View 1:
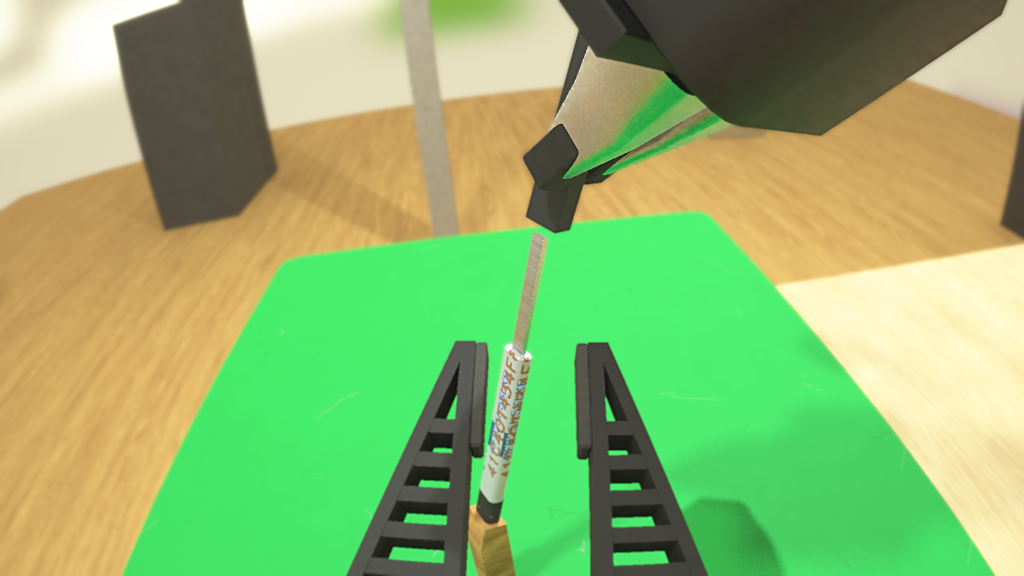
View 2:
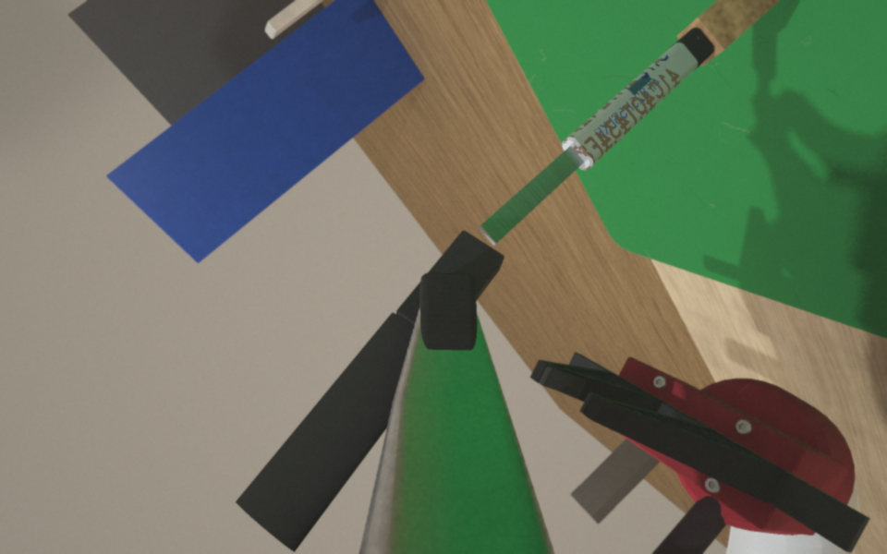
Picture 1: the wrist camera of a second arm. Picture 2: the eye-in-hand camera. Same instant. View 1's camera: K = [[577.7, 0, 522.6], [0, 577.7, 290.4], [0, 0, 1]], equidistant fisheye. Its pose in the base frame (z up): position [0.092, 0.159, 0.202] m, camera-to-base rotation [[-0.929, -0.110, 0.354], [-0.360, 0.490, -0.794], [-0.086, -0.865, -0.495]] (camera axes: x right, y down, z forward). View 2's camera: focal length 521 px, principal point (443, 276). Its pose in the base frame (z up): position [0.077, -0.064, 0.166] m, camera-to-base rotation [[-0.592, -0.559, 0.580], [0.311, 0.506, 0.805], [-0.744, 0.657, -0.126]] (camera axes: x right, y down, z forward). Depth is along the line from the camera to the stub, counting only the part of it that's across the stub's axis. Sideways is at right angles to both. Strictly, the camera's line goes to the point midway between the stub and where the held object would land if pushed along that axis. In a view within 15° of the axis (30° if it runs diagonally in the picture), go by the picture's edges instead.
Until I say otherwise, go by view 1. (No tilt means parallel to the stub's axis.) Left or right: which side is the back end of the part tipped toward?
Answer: Right

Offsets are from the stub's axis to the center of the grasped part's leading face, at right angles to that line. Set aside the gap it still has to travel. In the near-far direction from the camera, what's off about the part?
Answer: It's too near the camera.

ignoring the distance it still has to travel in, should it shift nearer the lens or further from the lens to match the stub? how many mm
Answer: further from the lens, 1 mm

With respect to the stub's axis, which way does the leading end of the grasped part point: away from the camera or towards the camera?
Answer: Away

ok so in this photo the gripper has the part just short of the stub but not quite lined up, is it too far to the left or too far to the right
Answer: too far to the right

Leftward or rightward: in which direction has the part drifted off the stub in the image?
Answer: Rightward

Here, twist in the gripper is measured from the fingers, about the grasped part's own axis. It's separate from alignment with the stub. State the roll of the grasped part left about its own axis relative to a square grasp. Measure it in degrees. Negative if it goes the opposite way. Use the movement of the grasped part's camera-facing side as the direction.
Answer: 0

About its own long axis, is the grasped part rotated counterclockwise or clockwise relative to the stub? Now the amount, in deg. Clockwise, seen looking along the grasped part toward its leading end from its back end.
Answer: 19° counterclockwise

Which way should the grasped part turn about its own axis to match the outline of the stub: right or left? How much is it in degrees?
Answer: 19° left
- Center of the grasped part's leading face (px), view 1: (547, 224)
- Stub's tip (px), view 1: (540, 235)
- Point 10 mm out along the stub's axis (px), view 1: (547, 199)
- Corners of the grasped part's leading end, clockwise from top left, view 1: (524, 217), (540, 214), (570, 230), (554, 234)
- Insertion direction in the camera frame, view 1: [-0.17, 0.92, 0.35]
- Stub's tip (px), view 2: (487, 235)
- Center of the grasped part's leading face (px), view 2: (481, 249)
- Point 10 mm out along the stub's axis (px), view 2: (457, 262)
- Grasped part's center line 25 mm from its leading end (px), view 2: (414, 336)
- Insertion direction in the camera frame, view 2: [0.68, -0.61, 0.41]
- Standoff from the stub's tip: 4 mm
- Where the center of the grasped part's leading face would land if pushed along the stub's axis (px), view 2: (492, 239)
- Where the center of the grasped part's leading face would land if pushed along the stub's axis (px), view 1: (544, 237)

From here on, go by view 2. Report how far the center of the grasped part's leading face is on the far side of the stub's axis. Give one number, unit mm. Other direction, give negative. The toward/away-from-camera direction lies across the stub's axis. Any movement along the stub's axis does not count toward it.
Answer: 0
